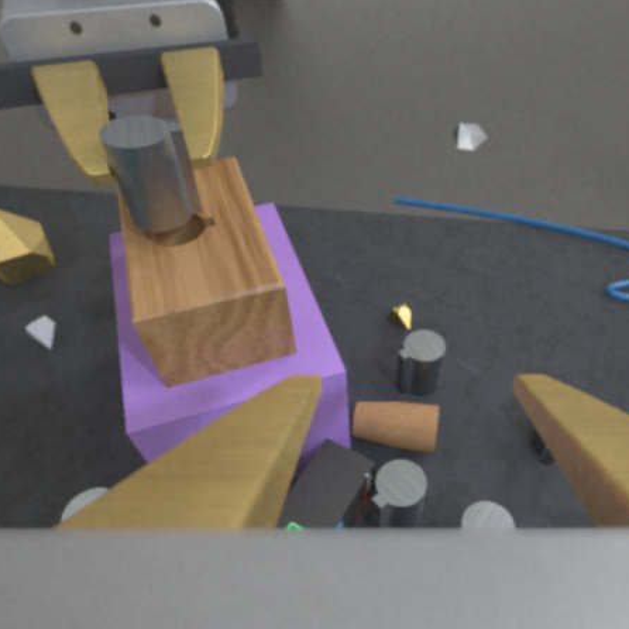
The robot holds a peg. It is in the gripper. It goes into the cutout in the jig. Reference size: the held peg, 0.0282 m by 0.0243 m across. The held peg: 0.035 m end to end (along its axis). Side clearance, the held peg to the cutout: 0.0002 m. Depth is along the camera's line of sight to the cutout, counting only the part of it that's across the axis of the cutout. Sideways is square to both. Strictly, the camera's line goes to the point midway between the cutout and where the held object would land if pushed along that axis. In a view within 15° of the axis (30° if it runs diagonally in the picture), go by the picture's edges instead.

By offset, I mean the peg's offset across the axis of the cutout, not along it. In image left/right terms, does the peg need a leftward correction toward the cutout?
No
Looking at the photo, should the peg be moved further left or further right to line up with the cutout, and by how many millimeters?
Further right, 2.9 mm
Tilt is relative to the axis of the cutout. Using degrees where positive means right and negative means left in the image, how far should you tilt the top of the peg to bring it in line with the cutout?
-1.9°
